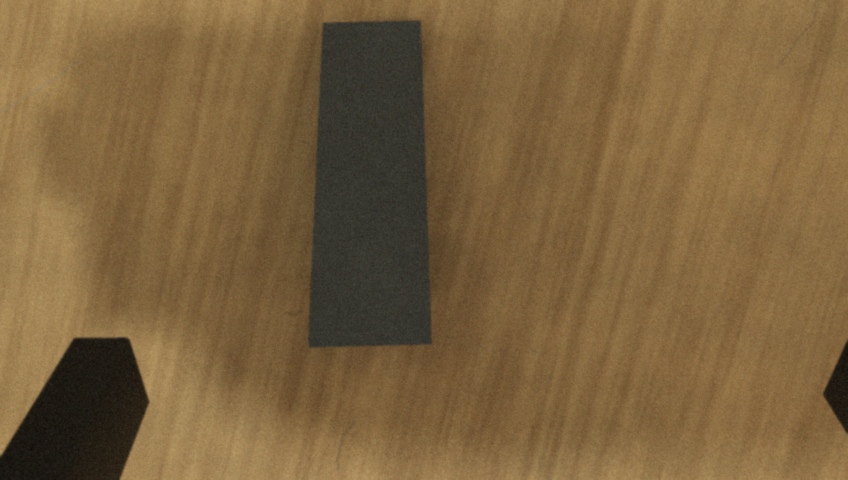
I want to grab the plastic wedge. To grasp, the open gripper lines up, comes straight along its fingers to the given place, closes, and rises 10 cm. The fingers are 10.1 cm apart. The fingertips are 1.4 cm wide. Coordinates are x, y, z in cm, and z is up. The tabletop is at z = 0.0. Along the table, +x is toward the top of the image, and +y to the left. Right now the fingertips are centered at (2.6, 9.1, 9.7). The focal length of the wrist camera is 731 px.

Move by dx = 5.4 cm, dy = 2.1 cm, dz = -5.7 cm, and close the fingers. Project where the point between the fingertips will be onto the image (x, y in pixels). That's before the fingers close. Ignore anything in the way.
(365, 51)

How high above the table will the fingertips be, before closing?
4.0 cm

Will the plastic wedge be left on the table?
Yes

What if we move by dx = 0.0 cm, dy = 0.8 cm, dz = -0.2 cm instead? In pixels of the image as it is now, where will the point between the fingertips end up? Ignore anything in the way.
(436, 363)
